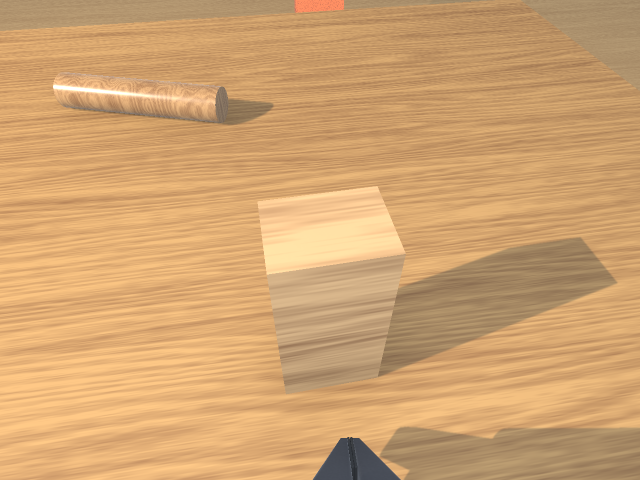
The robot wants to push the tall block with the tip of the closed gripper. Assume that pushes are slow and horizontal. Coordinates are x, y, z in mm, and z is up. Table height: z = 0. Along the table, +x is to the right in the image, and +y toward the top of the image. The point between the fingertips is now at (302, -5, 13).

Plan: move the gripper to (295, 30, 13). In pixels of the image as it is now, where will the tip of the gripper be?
(329, 356)

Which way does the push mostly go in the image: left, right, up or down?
up

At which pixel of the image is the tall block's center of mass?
(326, 302)

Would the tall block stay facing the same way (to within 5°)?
Yes

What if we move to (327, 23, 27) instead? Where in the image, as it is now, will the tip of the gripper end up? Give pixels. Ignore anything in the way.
(417, 356)

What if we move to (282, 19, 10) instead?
(295, 387)
